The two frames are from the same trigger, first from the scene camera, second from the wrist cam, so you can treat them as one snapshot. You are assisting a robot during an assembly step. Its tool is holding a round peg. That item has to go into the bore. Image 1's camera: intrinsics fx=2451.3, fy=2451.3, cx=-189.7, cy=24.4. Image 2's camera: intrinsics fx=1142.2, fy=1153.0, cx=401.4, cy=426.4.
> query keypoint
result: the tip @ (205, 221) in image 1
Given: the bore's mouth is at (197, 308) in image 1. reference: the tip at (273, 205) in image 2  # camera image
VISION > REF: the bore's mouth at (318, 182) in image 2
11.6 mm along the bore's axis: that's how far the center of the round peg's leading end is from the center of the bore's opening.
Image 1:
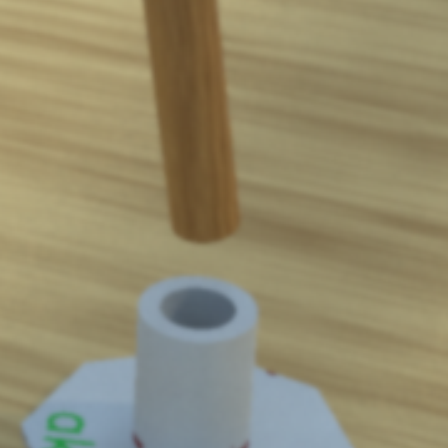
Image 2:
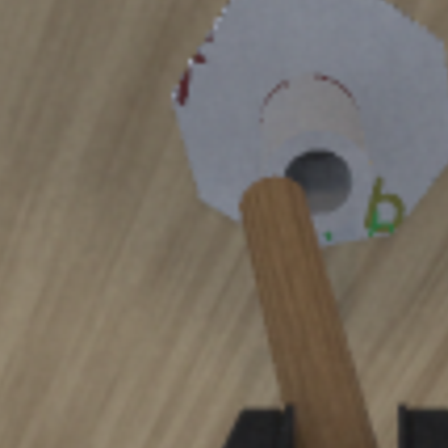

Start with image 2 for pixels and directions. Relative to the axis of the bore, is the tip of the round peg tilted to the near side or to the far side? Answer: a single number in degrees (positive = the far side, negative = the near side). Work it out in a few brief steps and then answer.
Tip at (273, 205)
50 mm back along its center line: (328, 421)
If it were straight, that would be at (283, 381)
The difference has a component of 48.4 px to the far side
At about 6.01 px/mm, that's 48.4 / 6.01 = 8.1 mm
Its back end leans asin(8.1 / 50) = 9° that way, so its tip points to the near side
So: -9
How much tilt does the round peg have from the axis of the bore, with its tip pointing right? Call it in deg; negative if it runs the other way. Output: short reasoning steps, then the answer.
Tip at (273, 205)
50 mm back along its center line: (328, 421)
If it were straight, that would be at (283, 381)
The difference has a component of 40.6 px right
At about 7.45 px/mm, that's 40.6 / 7.45 = 5.4 mm
Its back end leans asin(5.4 / 50) = 6° that way, so its tip points left
So: -6
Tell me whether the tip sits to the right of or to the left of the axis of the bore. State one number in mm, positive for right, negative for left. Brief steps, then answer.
Tip at (273, 205), bore at (318, 182)
Gap along the axis ≈ 11.6 mm
Pushed straight in, it lands at (271, 174)
Its miss has a component of 45.7 px left
Scale that way ≈ 5.73 px/mm
Offset = 45.7 / 5.73 = 8.0 mm
So: -8.0
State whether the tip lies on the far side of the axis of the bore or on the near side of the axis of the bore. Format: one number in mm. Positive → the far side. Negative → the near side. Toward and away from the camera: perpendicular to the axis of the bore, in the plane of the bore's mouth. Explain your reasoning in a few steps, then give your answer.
Image 2: tip at (273, 205), bore at (318, 182)
Image 1: tip at (205, 221), bore at (197, 308)
Let g be the gap along the axis, d the offset away from image 2's camera, and s the offset to the right in image 2
s ≈ -8.0 mm
In image 2 it looks 2.8 mm out along the axis: 0.44 g + 0.9 d + 0.04 s = 2.8
In image 1 it looks 14.2 mm out along the axis: 0.84 g - 0.12 d - 0.54 s = 14.2
Solving: g = 11.5 mm, d = -2.1 mm
So: -2.1
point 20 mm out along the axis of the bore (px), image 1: (204, 202)
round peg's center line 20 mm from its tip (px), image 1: (194, 123)
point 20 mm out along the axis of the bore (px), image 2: (325, 238)
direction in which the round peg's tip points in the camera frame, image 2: [-0.23, -0.72, 0.66]
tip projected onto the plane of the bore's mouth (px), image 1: (202, 281)
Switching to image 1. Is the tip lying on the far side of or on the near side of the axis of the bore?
far side
